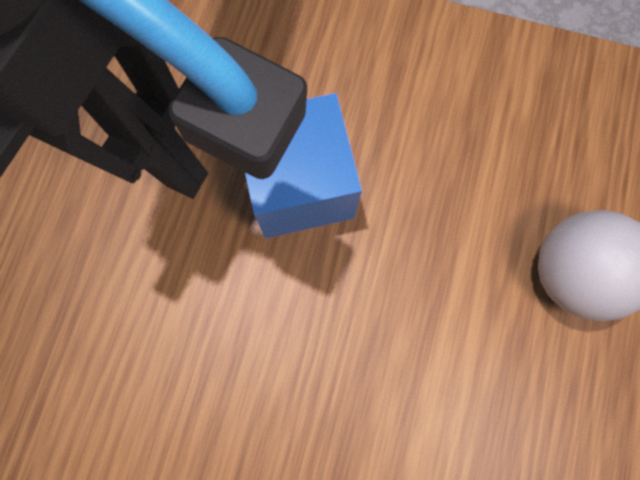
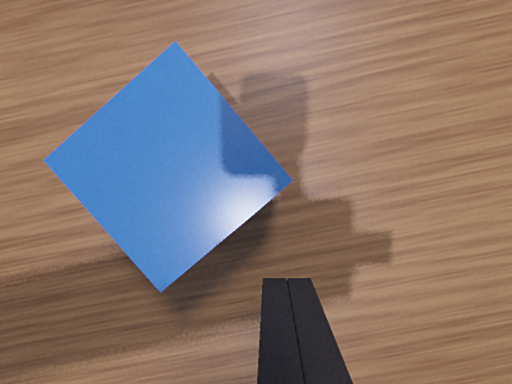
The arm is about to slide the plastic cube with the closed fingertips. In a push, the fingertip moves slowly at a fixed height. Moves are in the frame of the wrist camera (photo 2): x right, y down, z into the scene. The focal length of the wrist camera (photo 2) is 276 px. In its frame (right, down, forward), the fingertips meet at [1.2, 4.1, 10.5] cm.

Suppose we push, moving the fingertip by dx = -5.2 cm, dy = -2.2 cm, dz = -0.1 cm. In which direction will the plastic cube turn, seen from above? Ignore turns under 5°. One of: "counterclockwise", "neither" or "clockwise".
clockwise

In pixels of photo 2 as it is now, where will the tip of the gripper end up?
[149, 242]

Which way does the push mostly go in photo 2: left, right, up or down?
left

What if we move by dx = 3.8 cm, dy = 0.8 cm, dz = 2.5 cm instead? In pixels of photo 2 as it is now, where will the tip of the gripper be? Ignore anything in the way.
[361, 297]

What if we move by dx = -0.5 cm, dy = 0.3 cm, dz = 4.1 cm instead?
[267, 275]

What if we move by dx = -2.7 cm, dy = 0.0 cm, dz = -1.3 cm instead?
[208, 316]
